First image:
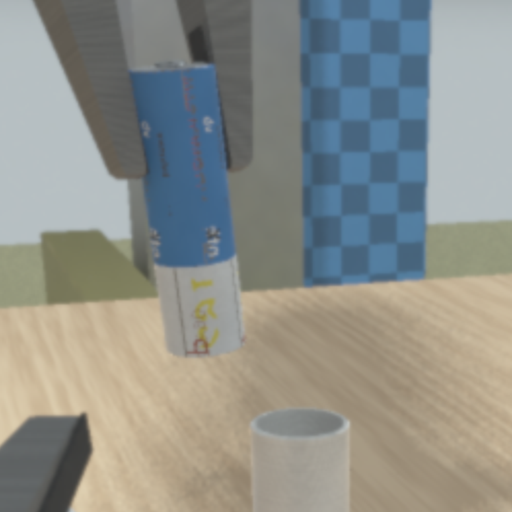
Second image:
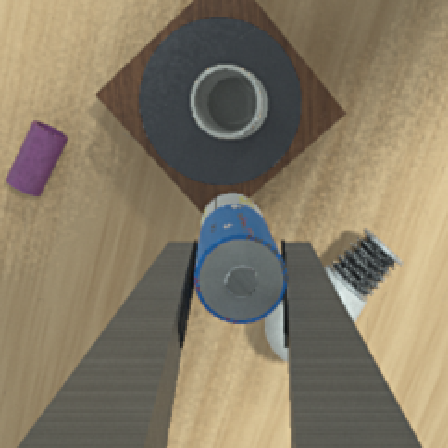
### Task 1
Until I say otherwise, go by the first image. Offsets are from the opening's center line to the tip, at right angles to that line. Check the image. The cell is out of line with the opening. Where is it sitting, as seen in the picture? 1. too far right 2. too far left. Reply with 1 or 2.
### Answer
2
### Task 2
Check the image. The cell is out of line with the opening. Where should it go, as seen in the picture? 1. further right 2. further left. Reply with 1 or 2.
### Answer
1
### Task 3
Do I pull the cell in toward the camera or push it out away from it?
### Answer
Pull it in toward the camera, 32.8 mm.
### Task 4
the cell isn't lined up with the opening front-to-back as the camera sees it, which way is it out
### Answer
back, away from the camera
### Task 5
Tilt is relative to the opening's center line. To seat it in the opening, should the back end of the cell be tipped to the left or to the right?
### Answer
right
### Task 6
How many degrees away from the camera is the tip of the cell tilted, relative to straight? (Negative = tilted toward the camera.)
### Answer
2.6°
